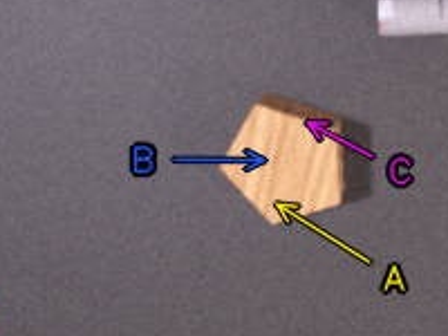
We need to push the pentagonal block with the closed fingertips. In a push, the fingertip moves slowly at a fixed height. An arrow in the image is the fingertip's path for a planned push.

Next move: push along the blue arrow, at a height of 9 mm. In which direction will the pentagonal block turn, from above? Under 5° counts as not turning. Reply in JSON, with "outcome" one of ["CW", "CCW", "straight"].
{"outcome": "straight"}
